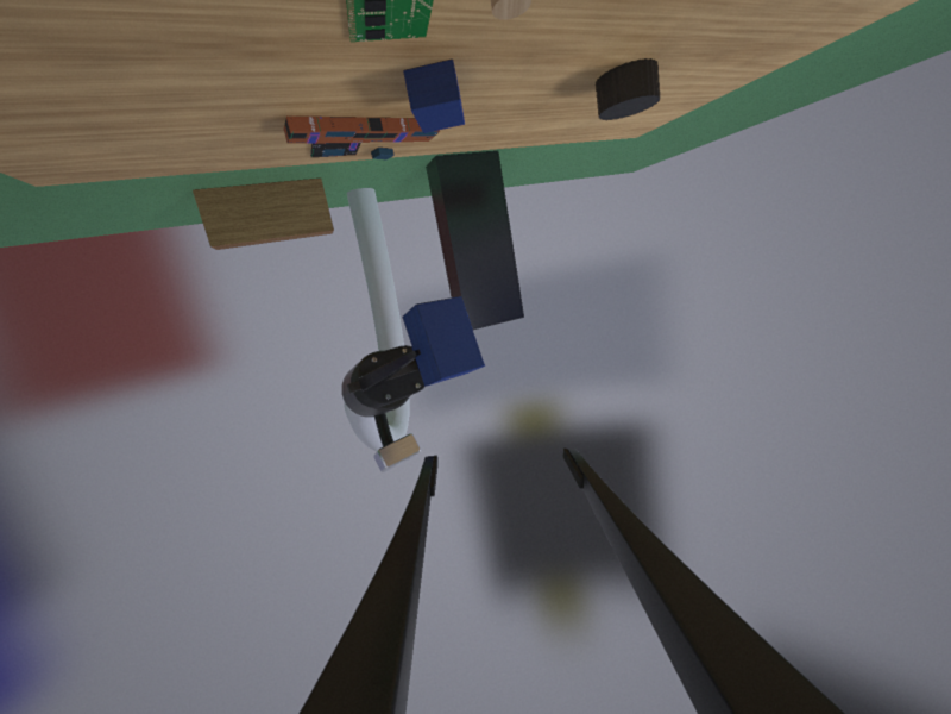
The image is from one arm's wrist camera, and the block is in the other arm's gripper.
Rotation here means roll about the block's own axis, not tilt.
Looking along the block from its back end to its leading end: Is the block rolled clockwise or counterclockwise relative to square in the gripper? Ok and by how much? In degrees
Counterclockwise, 3°
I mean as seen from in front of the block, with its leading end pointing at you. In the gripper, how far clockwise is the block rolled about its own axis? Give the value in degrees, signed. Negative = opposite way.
+3
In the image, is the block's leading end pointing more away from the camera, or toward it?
Toward
